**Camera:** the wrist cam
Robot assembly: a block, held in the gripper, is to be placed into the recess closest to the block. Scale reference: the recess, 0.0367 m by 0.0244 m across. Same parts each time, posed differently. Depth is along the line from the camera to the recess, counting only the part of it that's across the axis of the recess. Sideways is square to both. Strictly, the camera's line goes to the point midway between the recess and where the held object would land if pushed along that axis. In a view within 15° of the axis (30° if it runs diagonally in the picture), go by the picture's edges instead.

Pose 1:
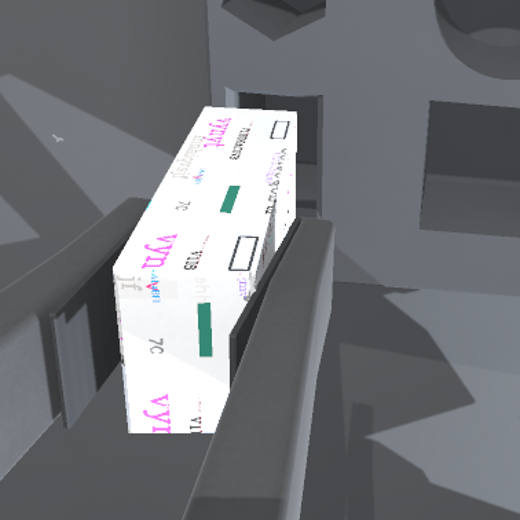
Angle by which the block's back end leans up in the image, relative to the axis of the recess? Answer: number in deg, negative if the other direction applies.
-1
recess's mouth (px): (275,154)

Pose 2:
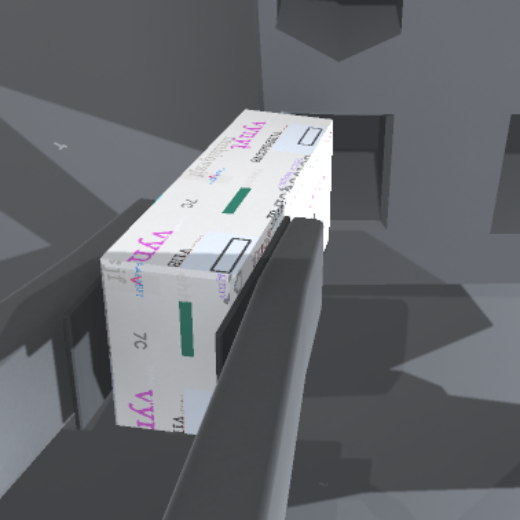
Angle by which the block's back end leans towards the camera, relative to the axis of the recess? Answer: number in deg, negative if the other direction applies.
13
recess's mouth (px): (337,174)

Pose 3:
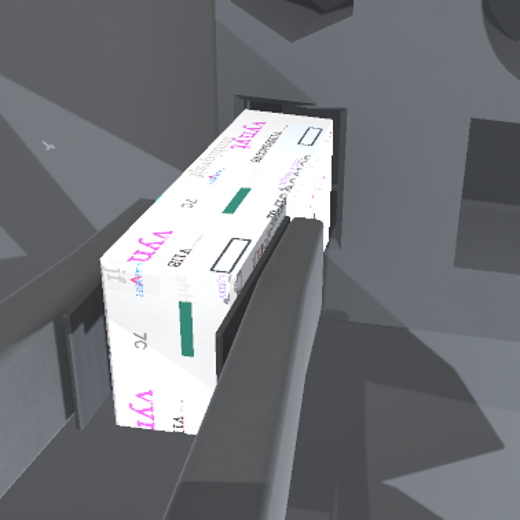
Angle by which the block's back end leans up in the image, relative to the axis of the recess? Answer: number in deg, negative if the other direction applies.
0
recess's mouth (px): (289,175)

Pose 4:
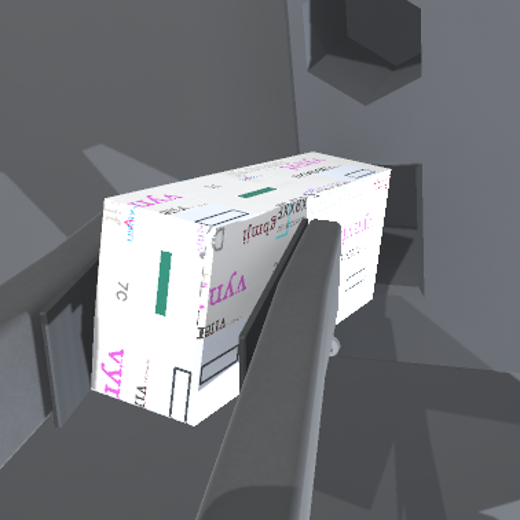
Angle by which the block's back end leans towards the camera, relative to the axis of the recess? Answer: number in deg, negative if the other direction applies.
9
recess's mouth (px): (371,229)

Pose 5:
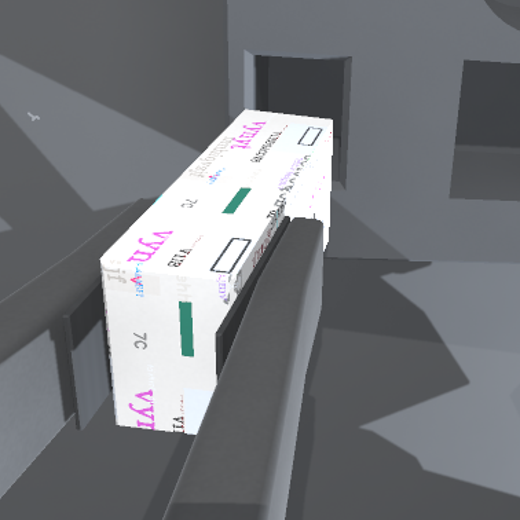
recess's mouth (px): (297,123)

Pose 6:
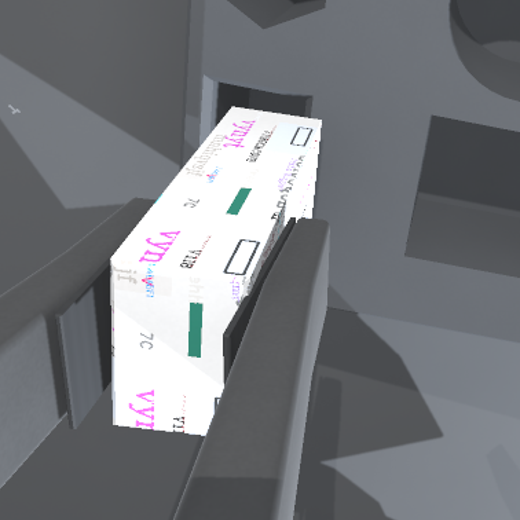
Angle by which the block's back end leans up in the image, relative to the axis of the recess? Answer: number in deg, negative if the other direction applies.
0
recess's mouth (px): (252,156)

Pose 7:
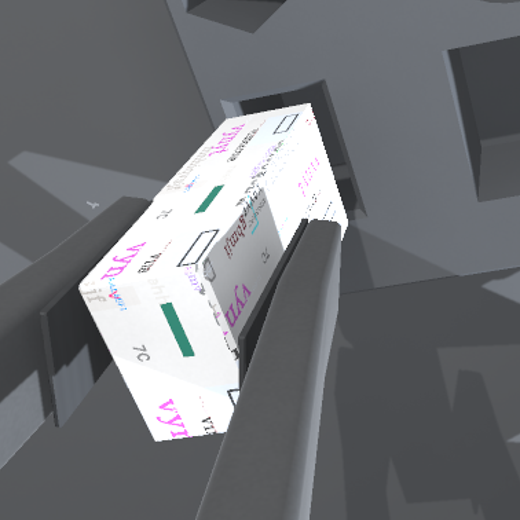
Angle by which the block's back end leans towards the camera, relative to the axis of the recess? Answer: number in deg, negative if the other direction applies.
0
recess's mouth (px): (296,160)

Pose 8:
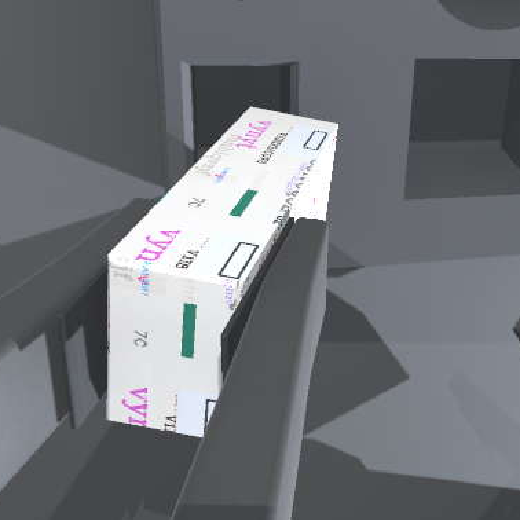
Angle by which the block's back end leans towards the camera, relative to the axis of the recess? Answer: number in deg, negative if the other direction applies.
3
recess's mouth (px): (242,135)
